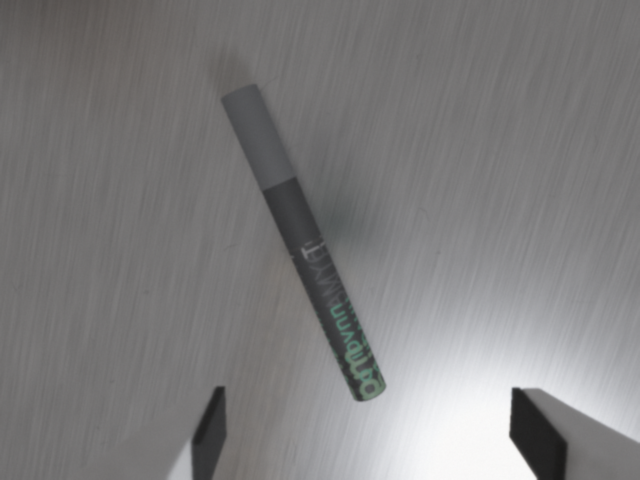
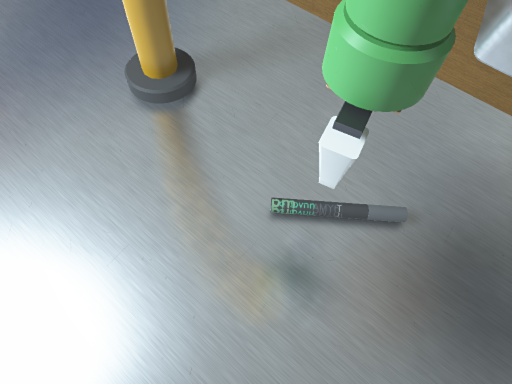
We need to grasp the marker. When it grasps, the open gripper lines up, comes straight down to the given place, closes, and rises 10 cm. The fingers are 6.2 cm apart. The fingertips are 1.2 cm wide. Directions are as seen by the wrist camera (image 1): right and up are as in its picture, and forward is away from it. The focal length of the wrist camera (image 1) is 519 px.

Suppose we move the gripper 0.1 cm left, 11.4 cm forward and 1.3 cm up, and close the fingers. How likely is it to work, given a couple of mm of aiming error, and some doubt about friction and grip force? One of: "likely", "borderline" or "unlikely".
likely

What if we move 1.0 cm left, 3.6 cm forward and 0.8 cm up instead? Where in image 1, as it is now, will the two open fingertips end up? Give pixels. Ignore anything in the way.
(215, 342) and (428, 343)
